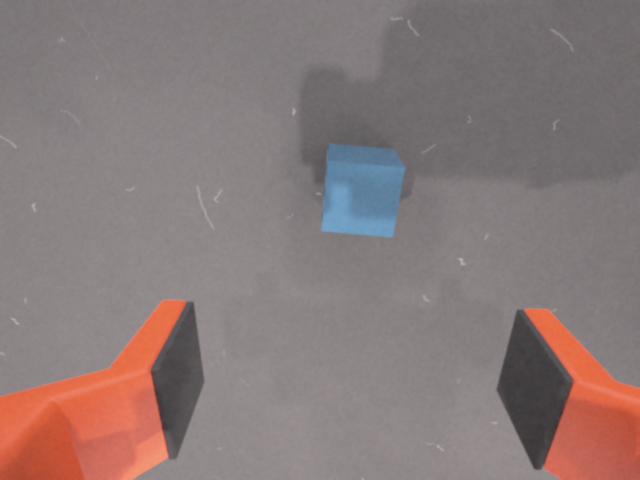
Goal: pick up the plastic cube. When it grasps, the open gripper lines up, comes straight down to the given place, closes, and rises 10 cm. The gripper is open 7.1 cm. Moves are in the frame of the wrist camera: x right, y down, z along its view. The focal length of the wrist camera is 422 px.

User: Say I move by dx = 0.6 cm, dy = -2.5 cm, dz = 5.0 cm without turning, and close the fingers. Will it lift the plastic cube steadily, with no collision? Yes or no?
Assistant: No

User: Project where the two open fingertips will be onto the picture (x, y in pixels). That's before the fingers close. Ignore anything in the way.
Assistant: [257, 237] and [460, 241]

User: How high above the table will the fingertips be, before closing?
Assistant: 2.9 cm
